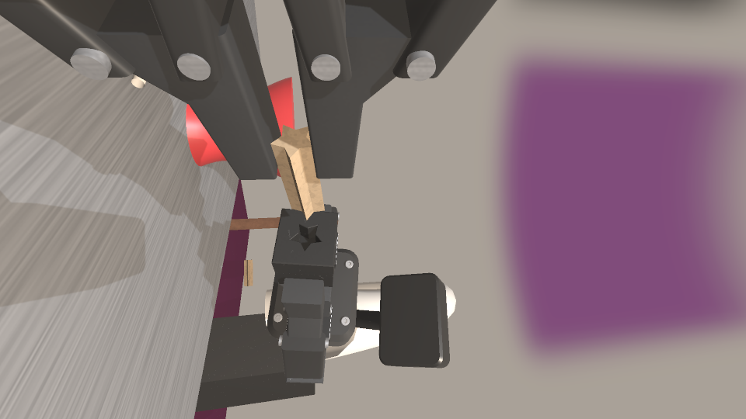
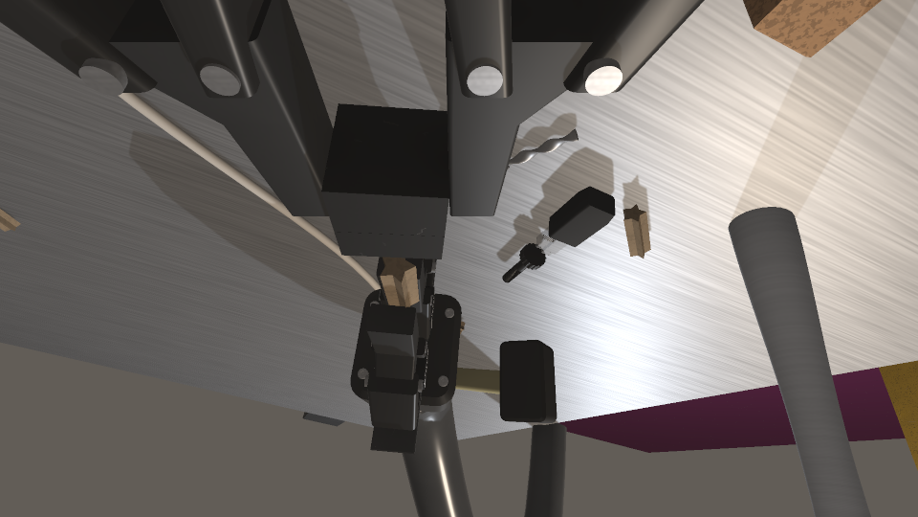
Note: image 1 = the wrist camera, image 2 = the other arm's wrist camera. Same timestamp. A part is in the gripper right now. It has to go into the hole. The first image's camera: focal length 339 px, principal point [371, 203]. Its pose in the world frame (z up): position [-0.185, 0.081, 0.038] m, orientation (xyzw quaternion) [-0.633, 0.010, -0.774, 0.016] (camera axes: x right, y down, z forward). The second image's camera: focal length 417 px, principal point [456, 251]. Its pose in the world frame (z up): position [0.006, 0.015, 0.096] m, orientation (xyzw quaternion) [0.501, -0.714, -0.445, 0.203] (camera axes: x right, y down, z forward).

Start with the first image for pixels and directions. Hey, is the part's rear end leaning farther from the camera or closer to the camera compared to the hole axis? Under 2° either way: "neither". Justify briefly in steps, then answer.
If it were straight, the part would be seen about 31° from end-on
It's seen about 30° from end-on
Its rear end leans 31 - 30 = 1° closer to the camera, so its tip points farther from the camera
=> neither

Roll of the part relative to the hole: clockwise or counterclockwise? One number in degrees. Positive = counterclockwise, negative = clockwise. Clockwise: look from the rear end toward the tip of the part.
0

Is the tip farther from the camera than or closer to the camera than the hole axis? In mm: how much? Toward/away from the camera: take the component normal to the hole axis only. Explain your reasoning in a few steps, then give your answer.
The first image: tip at [308, 204], hole at [306, 236]
The second image: tip at [396, 265], hole at [395, 217]
Let g be the gap along the axis, d the offset away from the first image's camera, and s the offset to the right in the first image
s ≈ 1.8 mm
In the first image it looks 9.7 mm out along the axis: 0.44 g + 0.9 d - 0.01 s = 9.7
In the second image it looks 13.5 mm out along the axis: 0.55 g - 0.28 d + 0.79 s = 13.5
Solving: g = 22.0 mm, d = 0.0 mm
=> 0.0 mm

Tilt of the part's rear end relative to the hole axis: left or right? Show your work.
Tip at [308, 204]
30 mm back along its center line: [294, 144]
If it were straight, that would be at [303, 141]
The difference has a component of 9.2 px left
At about 4.22 px/mm, that's 9.2 / 4.22 = 2.2 mm
Its rear end leans asin(2.2 / 30) = 4° that way, so its tip points right
=> left
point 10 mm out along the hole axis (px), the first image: [305, 223]
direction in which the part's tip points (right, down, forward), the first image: [-0.05, 0.49, 0.87]
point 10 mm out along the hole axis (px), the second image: [397, 238]
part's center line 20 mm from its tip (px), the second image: [401, 289]
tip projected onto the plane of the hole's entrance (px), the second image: [393, 223]
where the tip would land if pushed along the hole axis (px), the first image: [311, 235]

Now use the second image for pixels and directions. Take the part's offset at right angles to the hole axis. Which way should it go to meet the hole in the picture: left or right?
Right

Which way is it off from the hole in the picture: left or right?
Left

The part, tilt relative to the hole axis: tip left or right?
left

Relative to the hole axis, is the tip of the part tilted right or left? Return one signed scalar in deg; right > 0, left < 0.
-3
